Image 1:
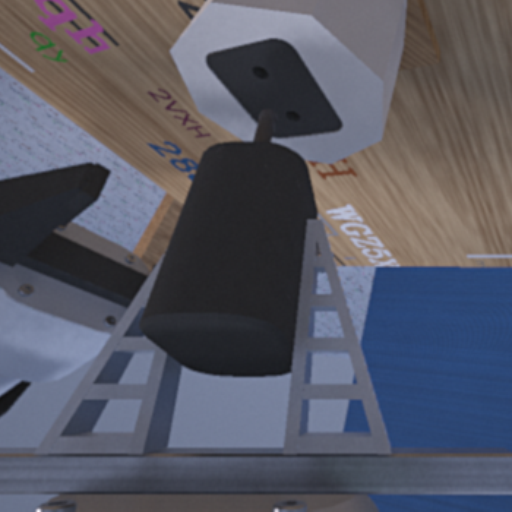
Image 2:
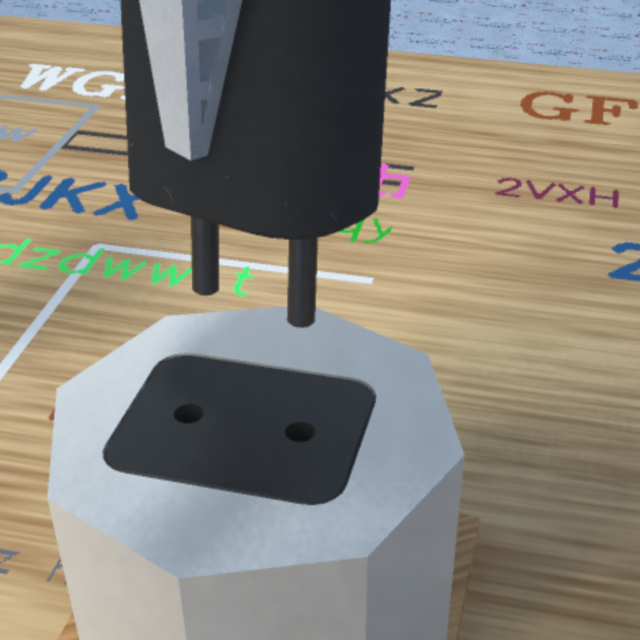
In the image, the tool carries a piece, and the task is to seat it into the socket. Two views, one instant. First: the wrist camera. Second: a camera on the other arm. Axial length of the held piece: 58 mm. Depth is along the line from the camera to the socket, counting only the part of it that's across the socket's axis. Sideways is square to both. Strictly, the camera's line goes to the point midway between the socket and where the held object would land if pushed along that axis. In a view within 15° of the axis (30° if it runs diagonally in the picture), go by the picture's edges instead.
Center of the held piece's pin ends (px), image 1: (276, 138)
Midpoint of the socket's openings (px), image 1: (277, 95)
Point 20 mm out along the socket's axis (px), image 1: (254, 144)
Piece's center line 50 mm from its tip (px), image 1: (235, 314)
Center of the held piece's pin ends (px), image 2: (252, 307)
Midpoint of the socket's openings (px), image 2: (243, 422)
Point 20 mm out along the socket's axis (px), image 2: (237, 322)
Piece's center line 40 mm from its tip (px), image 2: (253, 46)
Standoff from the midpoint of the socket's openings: 18.4 mm
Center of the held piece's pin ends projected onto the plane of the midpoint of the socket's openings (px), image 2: (257, 397)
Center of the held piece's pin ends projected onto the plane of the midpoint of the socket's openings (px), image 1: (295, 92)
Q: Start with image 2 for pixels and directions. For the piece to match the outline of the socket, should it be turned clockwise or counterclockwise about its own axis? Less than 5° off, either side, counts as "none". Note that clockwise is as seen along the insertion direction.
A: Counterclockwise
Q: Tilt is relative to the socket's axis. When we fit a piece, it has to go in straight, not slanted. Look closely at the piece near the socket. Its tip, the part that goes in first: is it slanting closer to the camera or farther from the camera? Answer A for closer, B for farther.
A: A
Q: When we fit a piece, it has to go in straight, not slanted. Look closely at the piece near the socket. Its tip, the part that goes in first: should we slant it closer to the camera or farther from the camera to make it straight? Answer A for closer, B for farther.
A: B
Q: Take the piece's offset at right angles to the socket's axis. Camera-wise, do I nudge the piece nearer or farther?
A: nearer
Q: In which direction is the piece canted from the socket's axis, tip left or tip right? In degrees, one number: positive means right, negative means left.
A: -3
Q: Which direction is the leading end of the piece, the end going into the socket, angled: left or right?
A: left
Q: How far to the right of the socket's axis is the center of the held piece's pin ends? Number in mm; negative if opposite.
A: 2.4
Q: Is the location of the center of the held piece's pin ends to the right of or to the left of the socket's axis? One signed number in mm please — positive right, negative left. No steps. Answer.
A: 2.4
